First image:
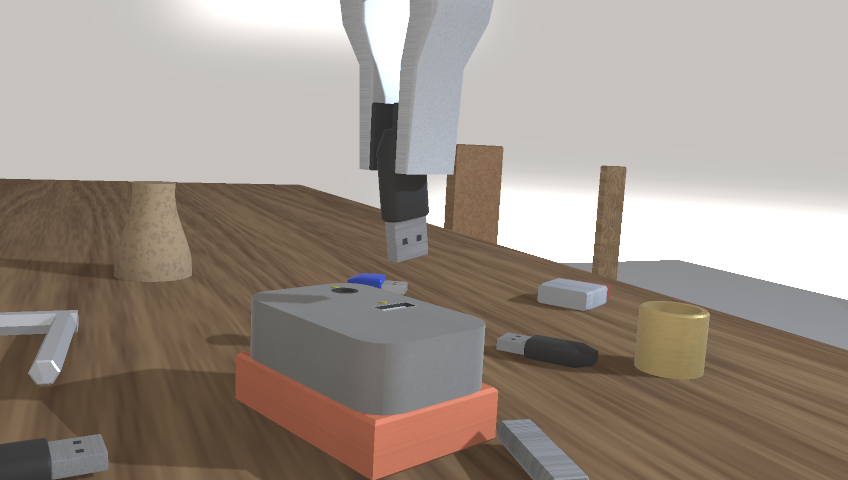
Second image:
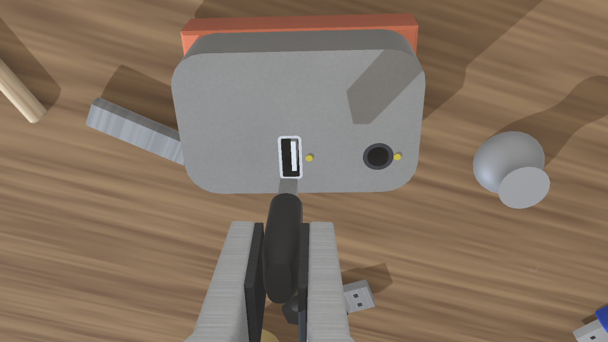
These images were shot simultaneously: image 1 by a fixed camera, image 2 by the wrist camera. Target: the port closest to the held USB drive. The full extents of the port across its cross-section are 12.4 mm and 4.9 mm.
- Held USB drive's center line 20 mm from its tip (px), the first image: (403, 190)
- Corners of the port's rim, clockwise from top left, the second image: (280, 138), (298, 138), (299, 176), (282, 176)
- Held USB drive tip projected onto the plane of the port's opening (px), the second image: (291, 171)
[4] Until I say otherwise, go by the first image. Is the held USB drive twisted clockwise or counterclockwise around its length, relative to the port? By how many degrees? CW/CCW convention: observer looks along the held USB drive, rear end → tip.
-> Clockwise, 1°
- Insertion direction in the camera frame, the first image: [-0.05, 0.99, 0.14]
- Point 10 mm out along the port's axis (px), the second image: (288, 176)
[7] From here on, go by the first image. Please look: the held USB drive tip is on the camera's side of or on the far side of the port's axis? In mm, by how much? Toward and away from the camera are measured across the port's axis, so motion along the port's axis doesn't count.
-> Far side, 3 mm
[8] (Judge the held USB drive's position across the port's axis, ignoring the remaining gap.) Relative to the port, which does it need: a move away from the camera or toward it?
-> toward
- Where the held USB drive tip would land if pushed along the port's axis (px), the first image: (406, 304)
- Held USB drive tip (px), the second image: (289, 199)
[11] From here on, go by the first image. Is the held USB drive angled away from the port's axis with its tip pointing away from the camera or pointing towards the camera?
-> Away
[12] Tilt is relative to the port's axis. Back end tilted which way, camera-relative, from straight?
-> Toward the camera.
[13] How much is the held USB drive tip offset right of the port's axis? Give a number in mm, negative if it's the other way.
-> 3
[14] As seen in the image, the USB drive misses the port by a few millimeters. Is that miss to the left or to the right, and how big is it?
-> To the right, 3 mm
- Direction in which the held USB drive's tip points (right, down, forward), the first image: [0.06, 0.97, 0.23]
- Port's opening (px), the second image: (290, 157)
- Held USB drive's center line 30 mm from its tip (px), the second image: (281, 262)
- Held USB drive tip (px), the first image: (408, 257)
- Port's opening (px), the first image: (395, 306)
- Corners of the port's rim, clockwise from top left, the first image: (373, 307), (405, 302), (416, 305), (383, 310)
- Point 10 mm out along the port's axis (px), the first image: (396, 272)
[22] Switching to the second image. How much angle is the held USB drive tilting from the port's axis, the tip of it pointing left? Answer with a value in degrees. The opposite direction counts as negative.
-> -1
